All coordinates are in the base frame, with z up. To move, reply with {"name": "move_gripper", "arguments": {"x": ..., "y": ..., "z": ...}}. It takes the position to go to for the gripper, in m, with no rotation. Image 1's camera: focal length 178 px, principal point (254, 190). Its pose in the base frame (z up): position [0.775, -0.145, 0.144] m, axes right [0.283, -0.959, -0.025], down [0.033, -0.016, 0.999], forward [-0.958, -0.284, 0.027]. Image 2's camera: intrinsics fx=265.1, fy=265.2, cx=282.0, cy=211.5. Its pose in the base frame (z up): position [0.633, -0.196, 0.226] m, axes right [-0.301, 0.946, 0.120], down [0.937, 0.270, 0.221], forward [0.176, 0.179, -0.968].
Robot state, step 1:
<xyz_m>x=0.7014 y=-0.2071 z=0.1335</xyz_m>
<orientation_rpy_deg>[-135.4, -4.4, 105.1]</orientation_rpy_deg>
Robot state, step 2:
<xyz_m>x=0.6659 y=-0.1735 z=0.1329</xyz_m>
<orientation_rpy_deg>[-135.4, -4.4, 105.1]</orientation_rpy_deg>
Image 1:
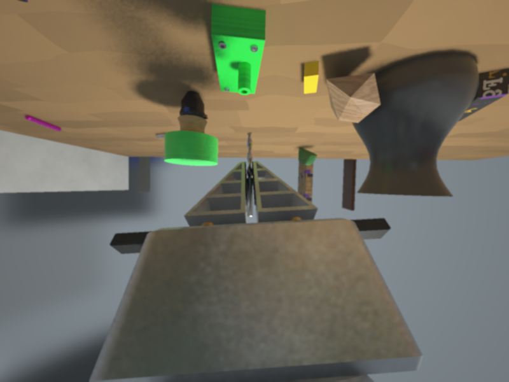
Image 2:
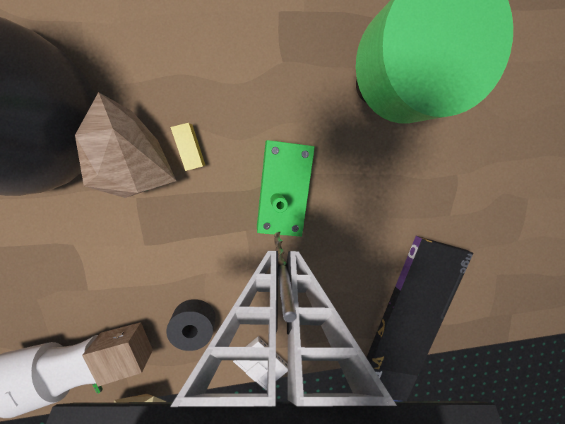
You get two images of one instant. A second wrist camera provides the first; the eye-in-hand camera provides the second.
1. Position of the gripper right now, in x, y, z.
x=0.6659 y=-0.1735 z=0.1329
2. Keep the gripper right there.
{"name": "move_gripper", "arguments": {"x": 0.6659, "y": -0.1735, "z": 0.1329}}
